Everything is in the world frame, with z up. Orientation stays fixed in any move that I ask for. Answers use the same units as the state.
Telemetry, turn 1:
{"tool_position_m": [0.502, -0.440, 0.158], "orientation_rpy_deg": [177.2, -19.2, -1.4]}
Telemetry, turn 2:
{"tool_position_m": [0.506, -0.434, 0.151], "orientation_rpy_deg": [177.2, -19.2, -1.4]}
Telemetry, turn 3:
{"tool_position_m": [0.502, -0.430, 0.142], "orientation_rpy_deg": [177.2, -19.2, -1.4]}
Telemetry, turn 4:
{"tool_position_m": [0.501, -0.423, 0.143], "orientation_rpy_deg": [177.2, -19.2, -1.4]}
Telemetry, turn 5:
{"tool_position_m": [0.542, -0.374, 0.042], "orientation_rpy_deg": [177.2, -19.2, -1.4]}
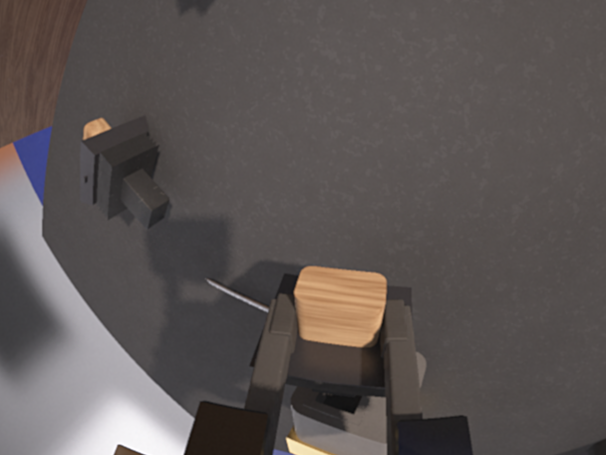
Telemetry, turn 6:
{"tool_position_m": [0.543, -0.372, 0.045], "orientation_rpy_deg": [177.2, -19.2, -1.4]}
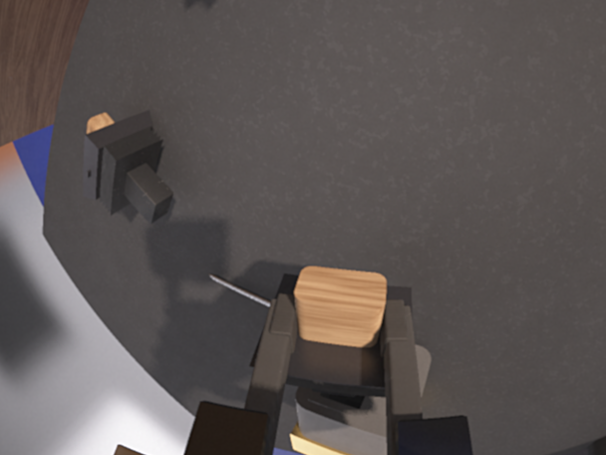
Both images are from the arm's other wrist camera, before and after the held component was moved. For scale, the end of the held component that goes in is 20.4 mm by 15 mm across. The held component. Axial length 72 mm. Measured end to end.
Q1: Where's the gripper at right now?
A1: [0.543, -0.372, 0.045]
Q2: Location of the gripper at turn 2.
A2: [0.506, -0.434, 0.151]
